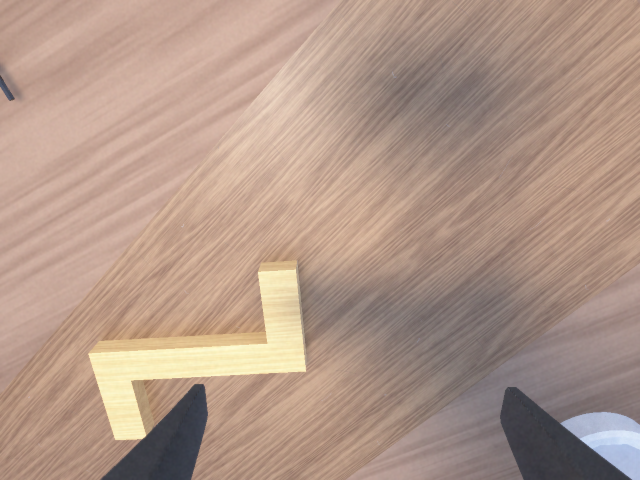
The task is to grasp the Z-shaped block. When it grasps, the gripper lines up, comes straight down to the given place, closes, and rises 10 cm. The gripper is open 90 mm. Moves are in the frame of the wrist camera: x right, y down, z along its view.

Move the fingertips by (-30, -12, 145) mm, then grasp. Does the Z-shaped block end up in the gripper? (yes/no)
yes
